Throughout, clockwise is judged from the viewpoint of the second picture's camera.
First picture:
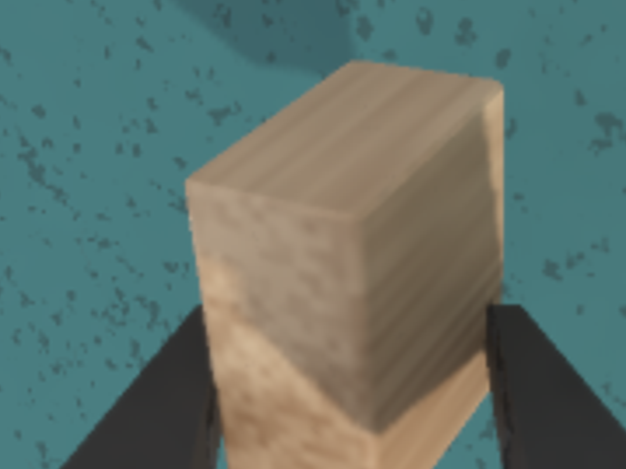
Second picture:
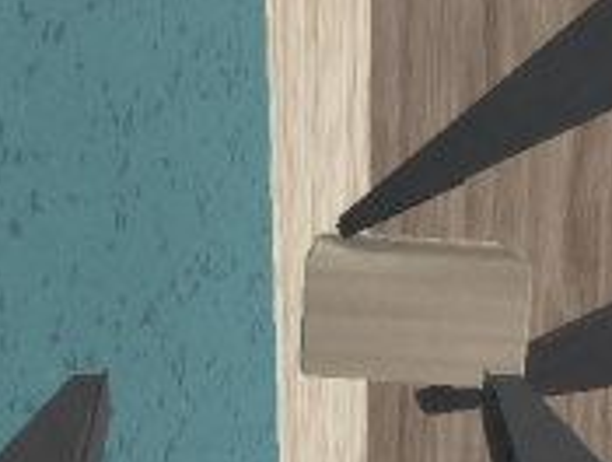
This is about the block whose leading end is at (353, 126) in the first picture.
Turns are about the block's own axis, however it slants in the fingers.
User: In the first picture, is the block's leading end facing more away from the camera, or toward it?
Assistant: Toward

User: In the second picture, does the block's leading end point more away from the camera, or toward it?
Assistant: Toward

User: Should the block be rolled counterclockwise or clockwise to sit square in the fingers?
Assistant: Counterclockwise
